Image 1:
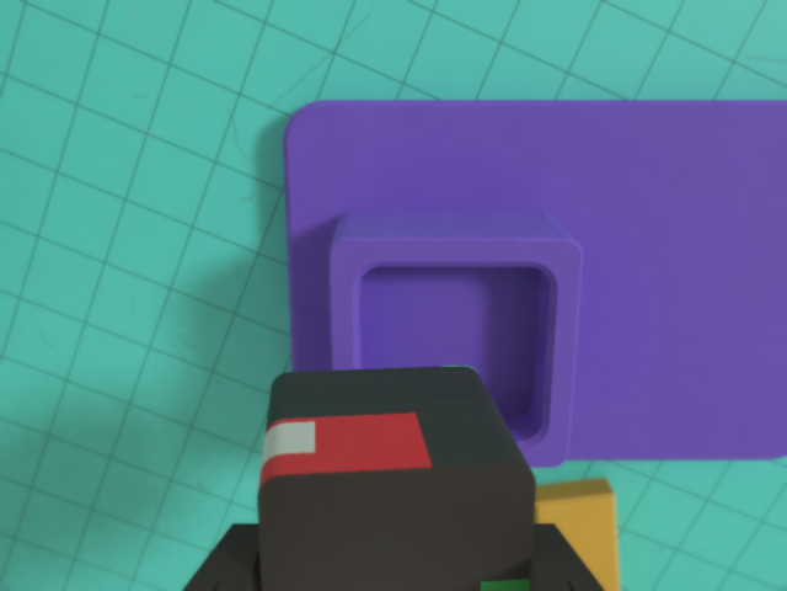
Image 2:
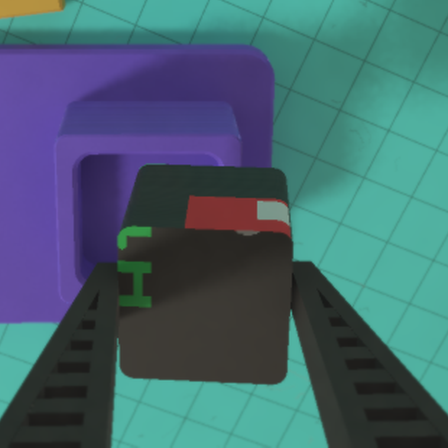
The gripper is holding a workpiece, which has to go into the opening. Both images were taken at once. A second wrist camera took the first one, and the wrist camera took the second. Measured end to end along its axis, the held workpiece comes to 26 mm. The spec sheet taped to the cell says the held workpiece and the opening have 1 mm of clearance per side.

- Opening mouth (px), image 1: [453, 359]
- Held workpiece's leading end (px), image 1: [377, 464]
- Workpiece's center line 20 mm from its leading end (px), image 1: [392, 555]
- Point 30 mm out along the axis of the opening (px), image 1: [472, 453]
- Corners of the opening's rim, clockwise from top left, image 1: [358, 268], [552, 268], [542, 443], [360, 443]
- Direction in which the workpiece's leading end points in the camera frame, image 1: [-0.10, -0.27, 0.96]
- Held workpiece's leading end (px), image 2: [210, 234]
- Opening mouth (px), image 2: [148, 221]
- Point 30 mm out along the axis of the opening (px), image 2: [148, 293]
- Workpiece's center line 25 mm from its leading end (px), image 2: [204, 304]
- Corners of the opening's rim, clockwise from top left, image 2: [76, 155], [220, 155], [217, 284], [79, 285]
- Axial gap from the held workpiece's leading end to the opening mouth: 20.5 mm
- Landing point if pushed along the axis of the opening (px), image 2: [204, 191]
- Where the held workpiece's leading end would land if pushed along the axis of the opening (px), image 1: [380, 399]
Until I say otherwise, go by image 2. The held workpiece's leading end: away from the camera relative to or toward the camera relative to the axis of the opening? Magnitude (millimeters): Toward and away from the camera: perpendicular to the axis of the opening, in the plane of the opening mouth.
Toward, 5.9 mm
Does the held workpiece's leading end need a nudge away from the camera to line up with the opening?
Yes
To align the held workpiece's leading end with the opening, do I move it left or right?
Left
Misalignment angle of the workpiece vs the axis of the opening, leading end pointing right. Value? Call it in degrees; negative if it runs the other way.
6
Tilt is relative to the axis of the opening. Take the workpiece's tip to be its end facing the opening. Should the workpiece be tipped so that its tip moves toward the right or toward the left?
Its tip should move toward the left.
